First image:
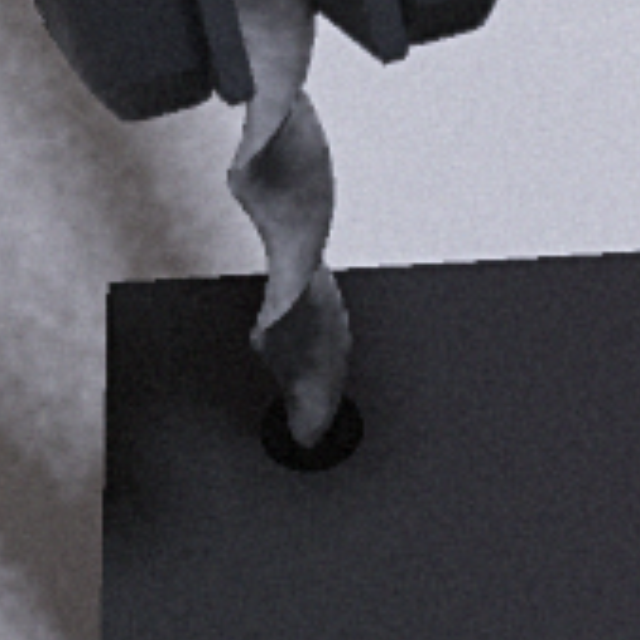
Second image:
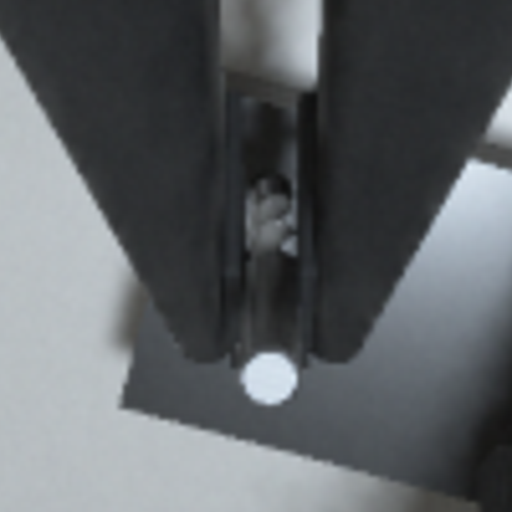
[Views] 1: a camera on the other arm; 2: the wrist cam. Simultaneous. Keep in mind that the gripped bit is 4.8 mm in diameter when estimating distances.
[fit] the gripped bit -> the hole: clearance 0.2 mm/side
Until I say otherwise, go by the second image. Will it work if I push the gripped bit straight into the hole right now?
Yes. It's lined up and straight, so slide it straight in.
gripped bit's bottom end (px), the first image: (308, 408)
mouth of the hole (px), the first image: (311, 428)
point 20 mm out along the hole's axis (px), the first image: (281, 178)
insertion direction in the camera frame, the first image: [0.00, 0.58, 0.81]
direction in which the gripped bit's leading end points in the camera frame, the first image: [0.00, 0.58, 0.81]
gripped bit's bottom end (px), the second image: (270, 194)
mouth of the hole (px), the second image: (270, 193)
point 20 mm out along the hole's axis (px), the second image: (270, 232)
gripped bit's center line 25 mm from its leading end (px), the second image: (270, 246)
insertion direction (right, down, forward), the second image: [0.00, -0.24, 0.97]
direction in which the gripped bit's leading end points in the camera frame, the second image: [0.00, -0.24, 0.97]
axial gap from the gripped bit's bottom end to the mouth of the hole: 2 mm
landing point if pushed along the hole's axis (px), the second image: (270, 191)
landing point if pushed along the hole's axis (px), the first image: (310, 426)
